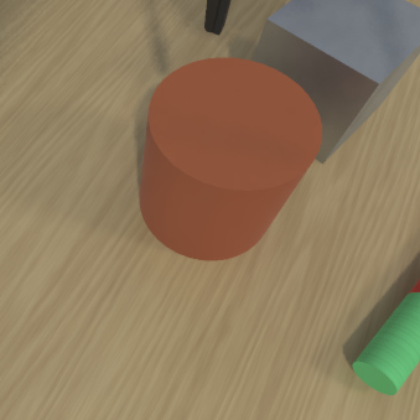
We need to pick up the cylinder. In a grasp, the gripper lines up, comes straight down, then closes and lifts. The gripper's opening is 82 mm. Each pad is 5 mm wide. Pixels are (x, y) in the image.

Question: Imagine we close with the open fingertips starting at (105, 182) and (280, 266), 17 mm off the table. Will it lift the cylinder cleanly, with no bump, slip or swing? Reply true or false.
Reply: false
